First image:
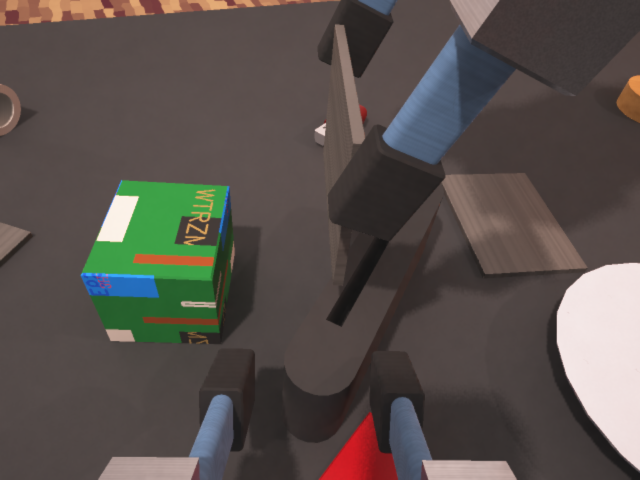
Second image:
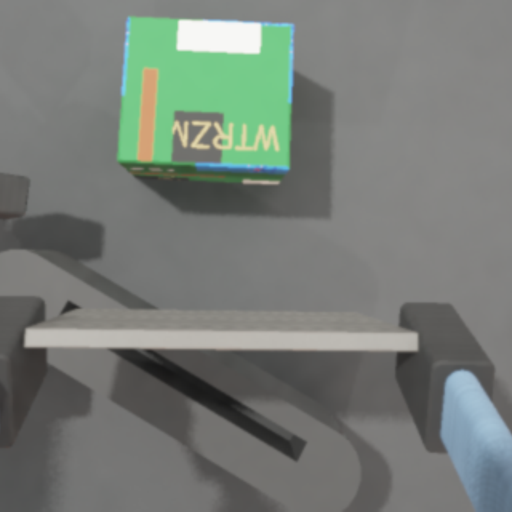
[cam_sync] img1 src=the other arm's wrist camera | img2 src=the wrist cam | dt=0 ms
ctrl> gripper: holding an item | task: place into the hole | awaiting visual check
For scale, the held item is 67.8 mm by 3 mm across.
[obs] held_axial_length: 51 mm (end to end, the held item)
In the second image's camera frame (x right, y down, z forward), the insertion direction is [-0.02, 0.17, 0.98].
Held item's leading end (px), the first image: [331, 210]
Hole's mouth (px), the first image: [376, 249]
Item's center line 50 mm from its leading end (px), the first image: [347, 74]
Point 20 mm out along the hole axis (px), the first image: [386, 208]
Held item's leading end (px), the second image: [218, 316]
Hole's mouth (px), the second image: [180, 379]
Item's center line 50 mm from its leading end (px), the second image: [224, 339]
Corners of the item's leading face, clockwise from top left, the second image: [77, 308], [356, 312], [356, 325], [76, 321]
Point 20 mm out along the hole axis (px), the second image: [175, 395]
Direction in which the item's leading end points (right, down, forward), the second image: [-0.06, 0.18, 0.98]
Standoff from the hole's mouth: 9.8 mm
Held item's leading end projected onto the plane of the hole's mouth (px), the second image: [218, 313]
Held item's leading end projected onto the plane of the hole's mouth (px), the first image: [328, 229]
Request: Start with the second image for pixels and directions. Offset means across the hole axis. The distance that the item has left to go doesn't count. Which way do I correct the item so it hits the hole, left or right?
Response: left
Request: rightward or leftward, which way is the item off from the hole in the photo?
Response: rightward
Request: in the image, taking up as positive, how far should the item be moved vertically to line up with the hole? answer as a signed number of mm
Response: -16.2 mm
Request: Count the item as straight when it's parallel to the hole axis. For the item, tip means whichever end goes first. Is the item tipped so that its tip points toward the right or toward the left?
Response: Its tip points toward the left.
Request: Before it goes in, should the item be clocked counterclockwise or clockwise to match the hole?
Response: clockwise
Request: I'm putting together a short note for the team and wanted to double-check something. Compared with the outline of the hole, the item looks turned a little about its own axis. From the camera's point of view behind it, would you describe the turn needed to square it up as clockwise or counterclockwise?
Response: Clockwise
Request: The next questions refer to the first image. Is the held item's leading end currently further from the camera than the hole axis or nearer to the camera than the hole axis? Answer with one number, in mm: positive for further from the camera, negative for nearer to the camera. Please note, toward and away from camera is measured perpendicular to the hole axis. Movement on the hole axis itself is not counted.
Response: +5.4
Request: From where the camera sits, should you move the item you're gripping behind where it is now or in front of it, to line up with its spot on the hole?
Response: In front
